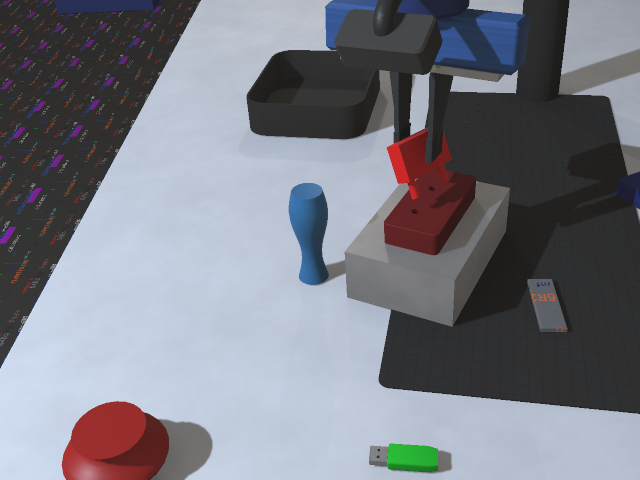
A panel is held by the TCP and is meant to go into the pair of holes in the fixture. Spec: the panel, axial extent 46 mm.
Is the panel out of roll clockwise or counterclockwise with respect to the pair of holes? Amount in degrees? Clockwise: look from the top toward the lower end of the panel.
16° clockwise
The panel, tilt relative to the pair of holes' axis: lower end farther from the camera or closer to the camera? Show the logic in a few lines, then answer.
If it were straight, the panel would be seen about 58° from end-on
It's seen about 78° from end-on
Its top leans 78 - 58 = 20° farther from the camera, so its lower end points closer to the camera
So: Closer
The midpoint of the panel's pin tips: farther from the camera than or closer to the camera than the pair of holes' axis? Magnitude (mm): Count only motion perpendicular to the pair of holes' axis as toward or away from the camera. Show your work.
Lower end at (430, 190), pair of holes at (425, 199)
Gap along the axis ≈ 11.6 mm
Pushed straight in, it lands at (430, 202)
Its miss has a component of 2.7 px closer to the camera
Scale that way ≈ 0.67 px/mm
Offset = 2.7 / 0.67 = 4.0 mm
So: 4.0 mm closer
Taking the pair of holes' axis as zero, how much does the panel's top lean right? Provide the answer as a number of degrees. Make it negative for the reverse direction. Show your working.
Lower end at (430, 190)
30 mm back along its center line: (420, 154)
If it were straight, that would be at (431, 157)
The difference has a component of 11.7 px left
At about 1.28 px/mm, that's 11.7 / 1.28 = 9.1 mm
Its top leans asin(9.1 / 30) = 18° that way, so its lower end points right
So: -18
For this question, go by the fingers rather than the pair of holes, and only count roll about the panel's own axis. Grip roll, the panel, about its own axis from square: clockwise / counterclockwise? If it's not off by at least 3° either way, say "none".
Clockwise
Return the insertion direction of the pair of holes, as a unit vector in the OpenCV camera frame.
[0.06, 0.82, 0.58]
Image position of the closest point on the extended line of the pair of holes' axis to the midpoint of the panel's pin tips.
(425, 187)
